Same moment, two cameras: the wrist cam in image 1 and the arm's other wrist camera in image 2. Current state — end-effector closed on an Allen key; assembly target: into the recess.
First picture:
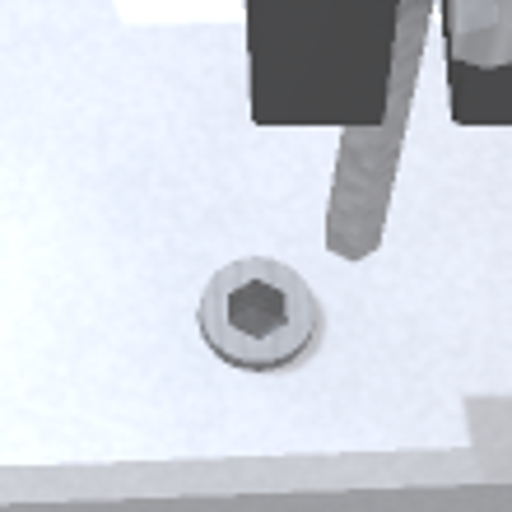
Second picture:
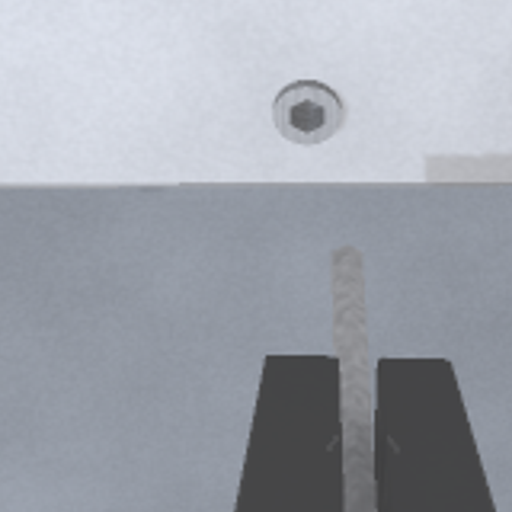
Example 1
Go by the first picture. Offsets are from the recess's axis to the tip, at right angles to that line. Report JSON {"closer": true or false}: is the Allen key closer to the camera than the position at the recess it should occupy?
{"closer": true}

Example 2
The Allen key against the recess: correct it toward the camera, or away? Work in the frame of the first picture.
away

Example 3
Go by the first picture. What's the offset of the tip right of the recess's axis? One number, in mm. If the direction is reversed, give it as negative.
4.6

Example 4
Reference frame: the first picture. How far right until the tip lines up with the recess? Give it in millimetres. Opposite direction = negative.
-4.6

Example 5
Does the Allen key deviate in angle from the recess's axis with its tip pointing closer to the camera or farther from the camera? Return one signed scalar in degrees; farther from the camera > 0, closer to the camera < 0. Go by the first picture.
-2

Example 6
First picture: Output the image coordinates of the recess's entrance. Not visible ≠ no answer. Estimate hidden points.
(257,308)

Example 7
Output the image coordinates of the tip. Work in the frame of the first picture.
(351,237)

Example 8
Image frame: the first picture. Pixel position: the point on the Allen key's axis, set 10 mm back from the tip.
(370,147)

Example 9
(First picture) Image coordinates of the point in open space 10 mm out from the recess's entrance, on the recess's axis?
(267,237)

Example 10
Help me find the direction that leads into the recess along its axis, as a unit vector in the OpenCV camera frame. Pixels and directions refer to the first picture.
[-0.02, 0.38, 0.93]

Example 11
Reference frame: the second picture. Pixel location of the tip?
(346,258)

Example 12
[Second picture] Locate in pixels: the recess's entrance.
(307,116)

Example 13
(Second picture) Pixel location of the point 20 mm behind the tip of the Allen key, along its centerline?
(352,392)

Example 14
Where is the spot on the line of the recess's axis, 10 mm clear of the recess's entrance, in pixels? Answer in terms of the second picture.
(306,171)

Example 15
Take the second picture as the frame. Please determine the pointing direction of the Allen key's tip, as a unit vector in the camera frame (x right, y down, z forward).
[0.00, -0.40, 0.91]

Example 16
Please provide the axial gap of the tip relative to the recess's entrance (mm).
18.4

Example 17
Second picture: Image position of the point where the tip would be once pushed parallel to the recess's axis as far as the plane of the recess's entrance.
(344,150)

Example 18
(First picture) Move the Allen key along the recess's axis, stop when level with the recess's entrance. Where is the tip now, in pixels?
(325,369)

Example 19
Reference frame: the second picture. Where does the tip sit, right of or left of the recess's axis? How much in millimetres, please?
3.8 mm right

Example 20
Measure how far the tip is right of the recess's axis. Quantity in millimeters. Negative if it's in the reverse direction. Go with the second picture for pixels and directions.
3.8

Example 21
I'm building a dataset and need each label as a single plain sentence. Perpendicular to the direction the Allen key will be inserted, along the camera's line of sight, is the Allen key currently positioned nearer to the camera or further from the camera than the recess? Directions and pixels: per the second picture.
It is positioned further from the camera.

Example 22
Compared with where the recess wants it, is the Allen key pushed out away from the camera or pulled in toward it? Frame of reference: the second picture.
Pushed out

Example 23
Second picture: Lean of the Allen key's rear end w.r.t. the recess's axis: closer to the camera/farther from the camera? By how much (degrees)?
2 degrees closer

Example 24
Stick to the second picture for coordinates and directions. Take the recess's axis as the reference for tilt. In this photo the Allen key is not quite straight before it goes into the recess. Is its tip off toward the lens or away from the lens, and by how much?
Away from the lens, 2°
